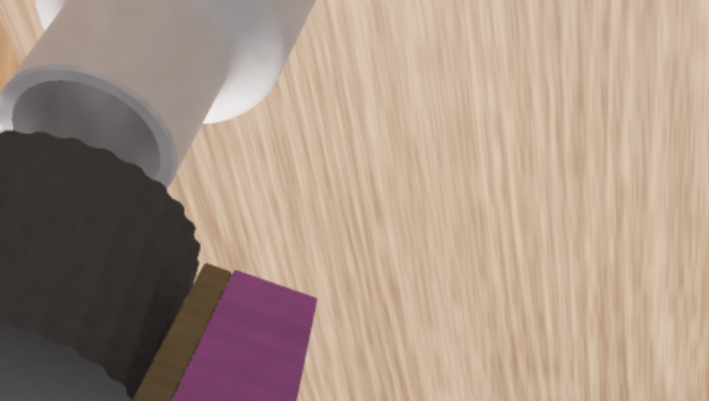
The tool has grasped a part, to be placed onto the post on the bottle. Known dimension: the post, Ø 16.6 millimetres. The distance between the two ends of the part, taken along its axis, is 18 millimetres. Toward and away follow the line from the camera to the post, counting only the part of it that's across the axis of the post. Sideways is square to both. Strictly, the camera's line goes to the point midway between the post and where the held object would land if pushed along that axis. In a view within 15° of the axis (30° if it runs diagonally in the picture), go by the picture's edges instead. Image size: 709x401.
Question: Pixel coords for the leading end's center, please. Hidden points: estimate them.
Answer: [63, 229]
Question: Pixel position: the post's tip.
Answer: [86, 141]
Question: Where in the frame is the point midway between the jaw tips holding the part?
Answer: [37, 316]
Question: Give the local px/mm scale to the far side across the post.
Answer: 7.5
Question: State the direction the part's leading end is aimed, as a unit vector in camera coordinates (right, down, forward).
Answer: [0.01, -0.75, 0.66]
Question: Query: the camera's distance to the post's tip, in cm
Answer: 13.0 cm
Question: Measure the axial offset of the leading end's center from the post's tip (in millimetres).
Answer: 14
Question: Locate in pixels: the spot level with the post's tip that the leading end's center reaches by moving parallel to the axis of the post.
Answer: [124, 127]
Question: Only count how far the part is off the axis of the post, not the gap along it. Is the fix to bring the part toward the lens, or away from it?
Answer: Away from the lens, 4 mm.
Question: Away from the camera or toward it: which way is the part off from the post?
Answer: toward
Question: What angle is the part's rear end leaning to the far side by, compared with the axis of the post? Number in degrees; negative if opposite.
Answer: +1
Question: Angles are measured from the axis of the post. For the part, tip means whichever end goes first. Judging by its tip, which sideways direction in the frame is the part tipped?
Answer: Left
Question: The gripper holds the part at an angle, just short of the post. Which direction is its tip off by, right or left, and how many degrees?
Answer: Left, 7 degrees
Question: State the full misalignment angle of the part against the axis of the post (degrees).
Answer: 7
